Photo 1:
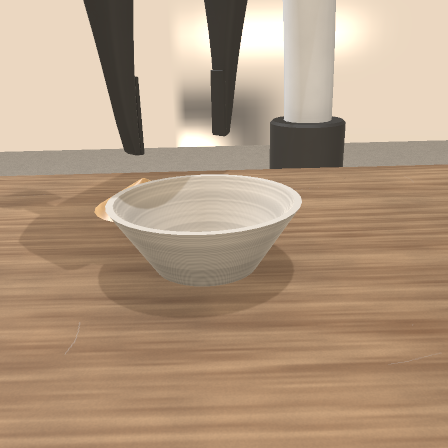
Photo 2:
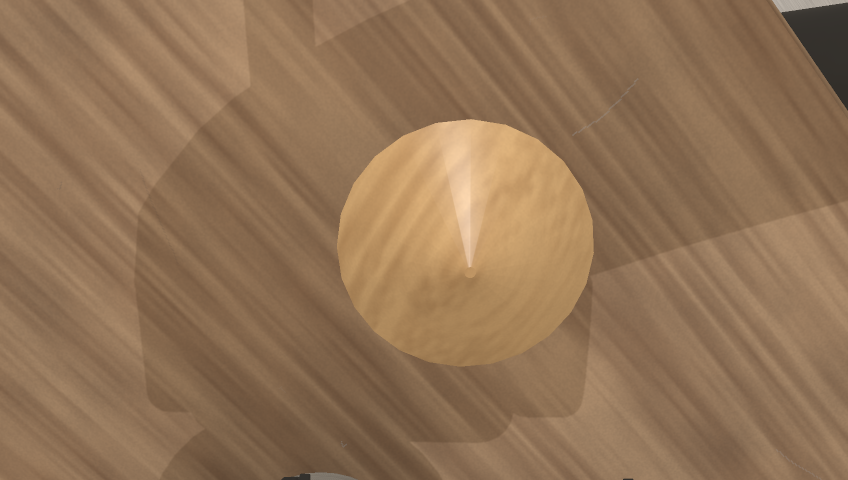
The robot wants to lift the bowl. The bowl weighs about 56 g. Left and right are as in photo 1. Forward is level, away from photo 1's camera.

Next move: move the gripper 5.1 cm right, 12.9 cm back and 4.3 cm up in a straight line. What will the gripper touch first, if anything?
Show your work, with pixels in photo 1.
Path of the gripper's tip: (181, 143) to (298, 84)
Height above the table: 4.9 cm to 9.2 cm
Nothing is in the way.
Answer: Nothing
